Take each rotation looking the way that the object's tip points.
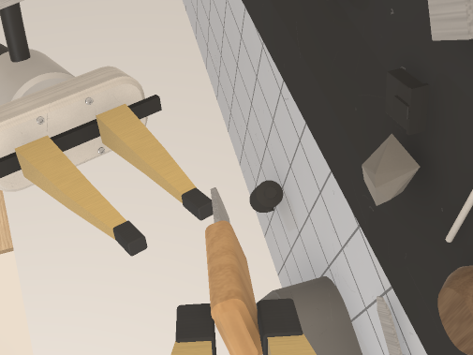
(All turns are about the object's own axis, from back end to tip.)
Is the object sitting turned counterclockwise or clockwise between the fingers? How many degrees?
20° counterclockwise
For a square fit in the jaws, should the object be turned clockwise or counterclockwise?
Clockwise
